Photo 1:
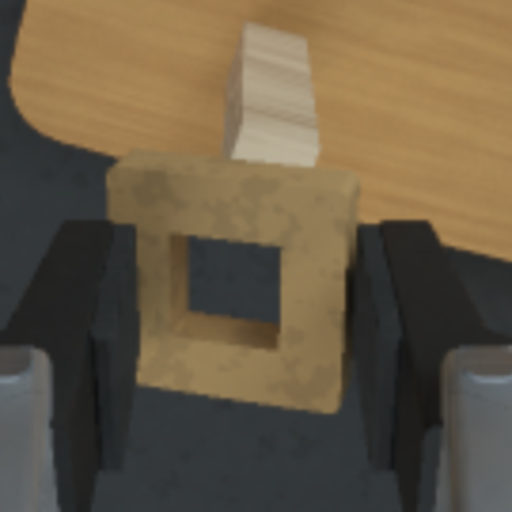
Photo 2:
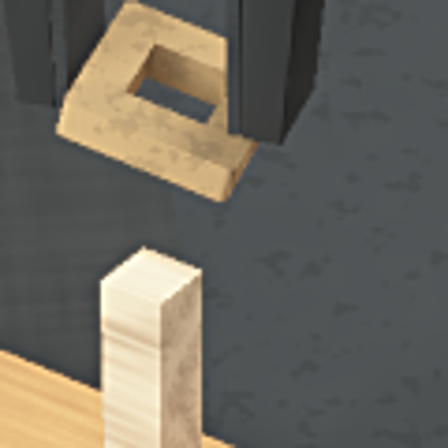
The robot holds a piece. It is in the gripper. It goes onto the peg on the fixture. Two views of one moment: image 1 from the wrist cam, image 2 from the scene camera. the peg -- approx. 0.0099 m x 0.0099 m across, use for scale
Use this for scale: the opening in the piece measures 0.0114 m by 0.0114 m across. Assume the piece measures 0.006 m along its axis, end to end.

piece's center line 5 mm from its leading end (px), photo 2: (178, 88)
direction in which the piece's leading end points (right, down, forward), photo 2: [-0.17, 0.63, 0.76]
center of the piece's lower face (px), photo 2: (170, 117)
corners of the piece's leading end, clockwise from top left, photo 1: (127, 146), (361, 170), (350, 386), (133, 354)

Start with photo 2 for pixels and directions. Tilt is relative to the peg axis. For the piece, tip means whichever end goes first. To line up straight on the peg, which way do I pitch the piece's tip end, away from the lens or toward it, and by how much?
Toward the lens, 9°
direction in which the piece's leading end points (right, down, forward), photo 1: [0.27, -0.24, 0.93]
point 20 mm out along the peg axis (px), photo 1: (271, 249)
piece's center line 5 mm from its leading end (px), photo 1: (226, 289)

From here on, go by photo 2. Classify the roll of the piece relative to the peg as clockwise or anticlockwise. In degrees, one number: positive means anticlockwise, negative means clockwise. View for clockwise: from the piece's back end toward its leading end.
16
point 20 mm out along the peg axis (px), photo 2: (150, 150)

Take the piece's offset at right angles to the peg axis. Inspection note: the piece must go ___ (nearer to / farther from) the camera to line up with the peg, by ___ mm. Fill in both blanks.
Farther from, 2.1 mm

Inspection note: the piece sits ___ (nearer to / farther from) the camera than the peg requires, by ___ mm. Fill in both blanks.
Nearer to, 2.1 mm
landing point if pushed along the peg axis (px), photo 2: (171, 284)
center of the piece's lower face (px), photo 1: (240, 269)
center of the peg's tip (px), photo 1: (269, 173)
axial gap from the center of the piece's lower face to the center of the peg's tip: 2.63 cm
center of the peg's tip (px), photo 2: (151, 276)
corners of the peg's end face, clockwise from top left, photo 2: (100, 281), (143, 248), (202, 271), (159, 305)
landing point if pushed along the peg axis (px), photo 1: (242, 165)

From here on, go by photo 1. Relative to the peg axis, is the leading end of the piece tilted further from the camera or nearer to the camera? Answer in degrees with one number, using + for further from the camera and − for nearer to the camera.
4

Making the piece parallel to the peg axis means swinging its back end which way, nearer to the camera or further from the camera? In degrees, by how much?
further, 4°

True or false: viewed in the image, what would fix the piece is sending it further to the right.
True
